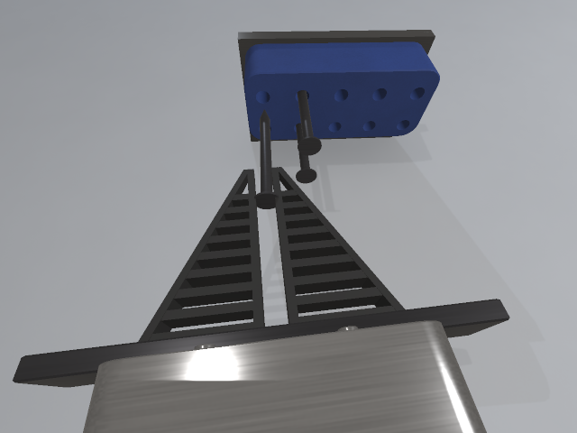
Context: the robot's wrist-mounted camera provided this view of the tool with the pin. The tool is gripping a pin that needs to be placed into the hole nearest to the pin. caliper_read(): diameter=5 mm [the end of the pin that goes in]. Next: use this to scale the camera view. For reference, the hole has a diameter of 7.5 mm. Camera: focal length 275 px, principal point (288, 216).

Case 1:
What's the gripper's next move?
It's lined up and straight, so slide it straight in.
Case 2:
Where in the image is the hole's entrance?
(262, 97)
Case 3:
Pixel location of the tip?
(264, 110)
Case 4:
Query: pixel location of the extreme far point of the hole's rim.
(263, 103)
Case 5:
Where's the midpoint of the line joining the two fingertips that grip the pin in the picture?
(263, 172)
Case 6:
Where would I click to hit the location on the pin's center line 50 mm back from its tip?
(266, 186)
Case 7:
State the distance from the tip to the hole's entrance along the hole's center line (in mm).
9.7 mm
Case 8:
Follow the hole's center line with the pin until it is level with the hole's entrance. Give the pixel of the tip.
(264, 98)
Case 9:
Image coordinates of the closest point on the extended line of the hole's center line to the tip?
(263, 109)
